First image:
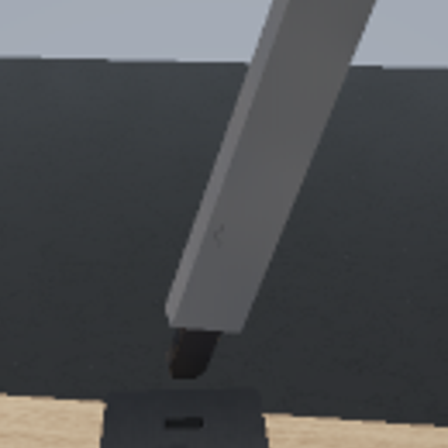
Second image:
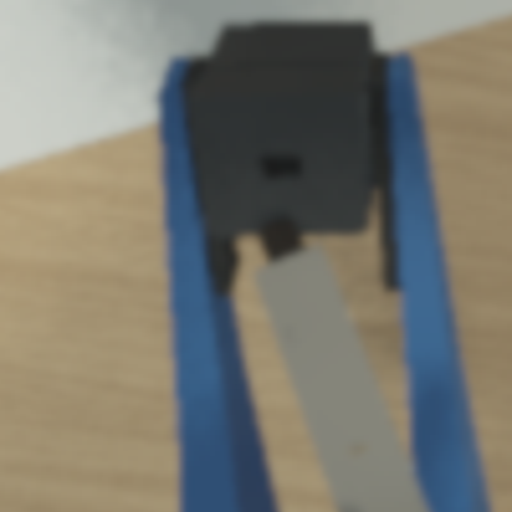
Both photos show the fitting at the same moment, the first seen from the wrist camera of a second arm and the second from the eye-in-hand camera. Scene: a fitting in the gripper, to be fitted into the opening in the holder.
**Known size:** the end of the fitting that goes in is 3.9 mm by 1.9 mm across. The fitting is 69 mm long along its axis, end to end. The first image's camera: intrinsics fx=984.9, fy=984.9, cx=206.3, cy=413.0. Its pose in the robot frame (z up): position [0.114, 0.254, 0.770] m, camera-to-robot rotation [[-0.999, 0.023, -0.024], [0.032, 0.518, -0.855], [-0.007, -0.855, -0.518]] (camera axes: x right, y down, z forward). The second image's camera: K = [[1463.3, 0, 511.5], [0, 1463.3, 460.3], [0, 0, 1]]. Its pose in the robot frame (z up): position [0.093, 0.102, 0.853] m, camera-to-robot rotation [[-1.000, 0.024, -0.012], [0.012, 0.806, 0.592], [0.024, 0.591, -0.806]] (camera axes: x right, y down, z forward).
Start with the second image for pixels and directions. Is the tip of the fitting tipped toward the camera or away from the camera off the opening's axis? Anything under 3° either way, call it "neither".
Toward

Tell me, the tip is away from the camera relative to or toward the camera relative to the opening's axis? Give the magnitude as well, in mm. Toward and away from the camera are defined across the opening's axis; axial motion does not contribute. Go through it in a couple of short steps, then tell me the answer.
The second image: tip at (275, 226), opening at (281, 167)
The first image: tip at (181, 375), opening at (183, 423)
Let g be the gap along the axis, d the offset away from the second image's camera, and s the offset to the right in the second image
s ≈ 0.9 mm
In the second image it looks 5.6 mm out along the axis: 0.41 g + 0.91 d - 0.01 s = 5.6
In the first image it looks 4.8 mm out along the axis: 0.87 g - 0.47 d - 0.16 s = 4.8
Solving: g = 7.2 mm, d = 2.9 mm
So: Away, 2.9 mm

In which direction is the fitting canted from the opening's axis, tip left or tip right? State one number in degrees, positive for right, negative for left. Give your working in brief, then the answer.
Tip at (275, 226)
30 mm back along its center line: (352, 430)
If it were straight, that would be at (234, 384)
The difference has a component of 127.6 px right
At about 12.11 px/mm, that's 127.6 / 12.11 = 10.5 mm
Its tail end leans asin(10.5 / 30) = 20° that way, so its tip points left
So: -20
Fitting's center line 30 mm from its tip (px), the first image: (287, 96)
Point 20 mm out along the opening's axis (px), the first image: (179, 241)
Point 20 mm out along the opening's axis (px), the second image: (257, 255)
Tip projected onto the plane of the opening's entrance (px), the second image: (283, 195)
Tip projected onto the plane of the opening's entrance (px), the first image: (183, 438)
